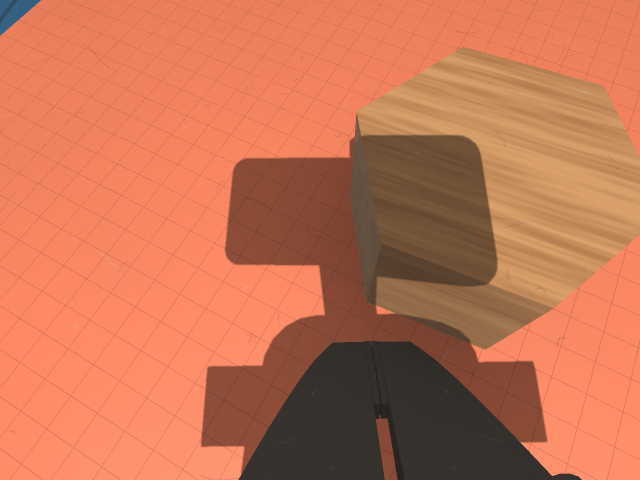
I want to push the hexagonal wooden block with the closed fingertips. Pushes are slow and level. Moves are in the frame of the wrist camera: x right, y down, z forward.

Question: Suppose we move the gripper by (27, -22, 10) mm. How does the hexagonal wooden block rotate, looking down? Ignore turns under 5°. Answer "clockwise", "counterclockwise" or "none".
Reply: counterclockwise
